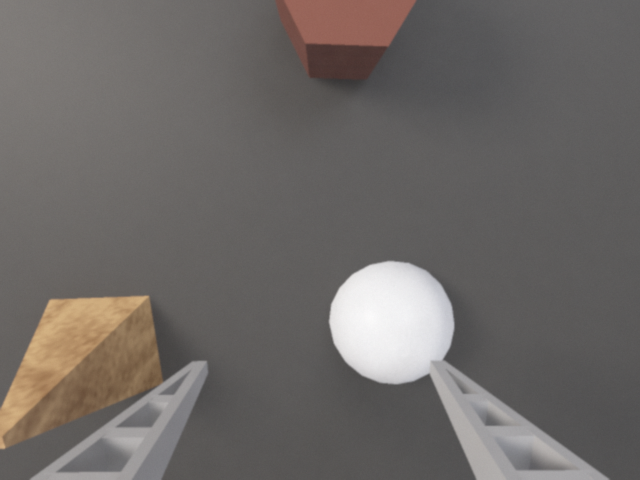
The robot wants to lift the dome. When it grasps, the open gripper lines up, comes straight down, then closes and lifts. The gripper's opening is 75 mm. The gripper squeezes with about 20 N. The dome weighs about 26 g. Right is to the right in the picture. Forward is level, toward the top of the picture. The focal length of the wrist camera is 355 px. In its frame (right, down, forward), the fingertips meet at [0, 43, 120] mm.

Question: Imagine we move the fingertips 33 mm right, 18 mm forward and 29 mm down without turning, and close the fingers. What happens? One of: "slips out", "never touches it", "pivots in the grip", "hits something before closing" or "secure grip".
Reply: slips out

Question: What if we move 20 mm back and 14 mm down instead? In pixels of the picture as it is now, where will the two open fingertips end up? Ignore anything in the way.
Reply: [222, 390] and [414, 389]

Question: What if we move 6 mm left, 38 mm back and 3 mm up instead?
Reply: [196, 465] and [407, 464]

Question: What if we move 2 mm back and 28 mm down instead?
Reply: [228, 332] and [409, 332]

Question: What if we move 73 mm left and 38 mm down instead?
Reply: [67, 317] and [238, 317]

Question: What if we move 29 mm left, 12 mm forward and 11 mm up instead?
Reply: [94, 354] and [346, 353]
